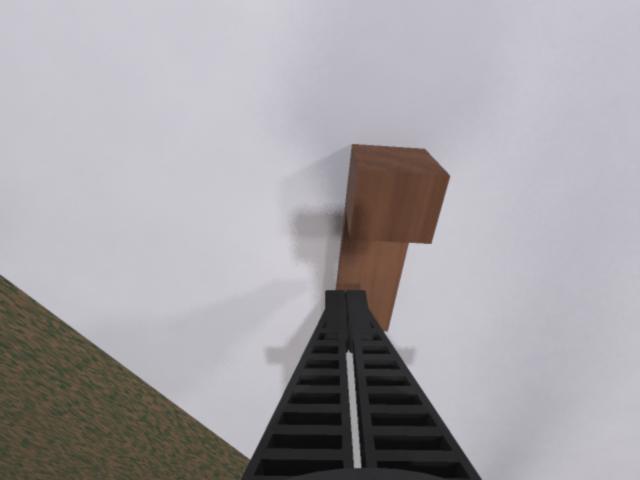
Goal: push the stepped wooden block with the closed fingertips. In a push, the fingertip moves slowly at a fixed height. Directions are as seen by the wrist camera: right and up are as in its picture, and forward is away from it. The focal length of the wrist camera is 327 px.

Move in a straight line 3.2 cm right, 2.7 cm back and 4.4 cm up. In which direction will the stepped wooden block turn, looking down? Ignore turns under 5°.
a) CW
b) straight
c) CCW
b

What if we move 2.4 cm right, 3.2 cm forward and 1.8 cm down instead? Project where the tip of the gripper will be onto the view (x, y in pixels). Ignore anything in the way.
(378, 316)

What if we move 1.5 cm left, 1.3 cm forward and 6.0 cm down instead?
(317, 396)

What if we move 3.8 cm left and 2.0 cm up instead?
(274, 258)

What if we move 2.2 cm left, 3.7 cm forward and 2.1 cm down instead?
(306, 319)

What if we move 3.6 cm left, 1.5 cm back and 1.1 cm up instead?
(273, 279)
